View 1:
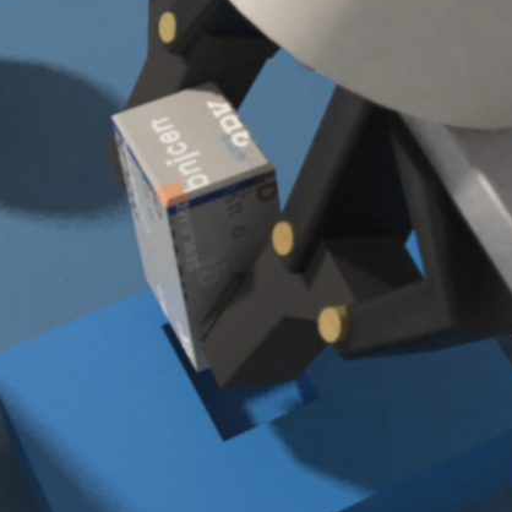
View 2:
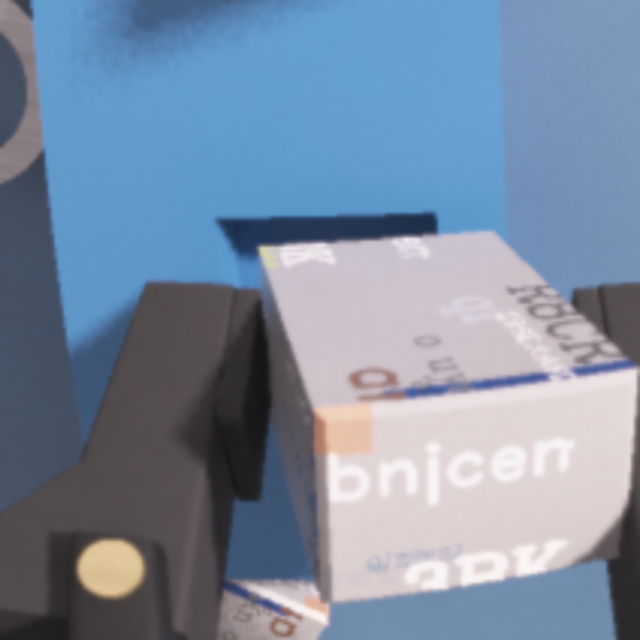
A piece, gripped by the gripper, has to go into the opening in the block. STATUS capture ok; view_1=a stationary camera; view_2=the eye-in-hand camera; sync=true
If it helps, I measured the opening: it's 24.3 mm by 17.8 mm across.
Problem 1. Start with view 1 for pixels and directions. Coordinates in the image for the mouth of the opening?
(239, 361)
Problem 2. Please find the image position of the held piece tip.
(220, 308)
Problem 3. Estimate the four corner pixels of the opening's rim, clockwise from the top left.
(160, 325), (255, 285), (321, 397), (223, 442)
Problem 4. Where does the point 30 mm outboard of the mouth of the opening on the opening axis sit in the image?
(236, 262)
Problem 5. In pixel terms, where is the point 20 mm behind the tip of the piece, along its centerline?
(204, 218)
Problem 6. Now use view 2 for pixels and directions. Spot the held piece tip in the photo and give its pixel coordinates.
(376, 315)
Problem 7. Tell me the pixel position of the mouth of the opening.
(329, 291)
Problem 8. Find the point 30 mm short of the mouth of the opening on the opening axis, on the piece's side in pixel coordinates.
(302, 416)
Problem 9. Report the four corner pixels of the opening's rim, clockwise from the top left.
(214, 217), (436, 211), (442, 359), (228, 363)
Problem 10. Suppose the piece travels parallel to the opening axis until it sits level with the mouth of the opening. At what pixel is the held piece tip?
(379, 284)
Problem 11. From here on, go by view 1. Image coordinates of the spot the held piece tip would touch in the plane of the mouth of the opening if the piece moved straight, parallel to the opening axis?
(221, 336)
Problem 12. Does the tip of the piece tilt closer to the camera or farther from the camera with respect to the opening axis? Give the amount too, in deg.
13.0° closer
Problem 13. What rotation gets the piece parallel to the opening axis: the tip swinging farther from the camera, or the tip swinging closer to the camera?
farther
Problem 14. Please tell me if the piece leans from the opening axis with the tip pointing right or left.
right
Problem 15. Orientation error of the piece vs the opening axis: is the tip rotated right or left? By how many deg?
4.9° right
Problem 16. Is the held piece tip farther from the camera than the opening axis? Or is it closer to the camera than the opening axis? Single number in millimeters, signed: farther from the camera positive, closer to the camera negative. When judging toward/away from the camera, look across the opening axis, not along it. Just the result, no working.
5
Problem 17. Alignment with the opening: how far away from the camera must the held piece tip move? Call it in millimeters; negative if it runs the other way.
-5
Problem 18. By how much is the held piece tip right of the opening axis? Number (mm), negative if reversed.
-3
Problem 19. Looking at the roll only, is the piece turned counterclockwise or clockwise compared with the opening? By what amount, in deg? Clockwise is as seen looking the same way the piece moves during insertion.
2.5° clockwise
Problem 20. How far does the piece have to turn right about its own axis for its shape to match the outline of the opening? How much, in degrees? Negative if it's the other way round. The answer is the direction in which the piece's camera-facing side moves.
2.5
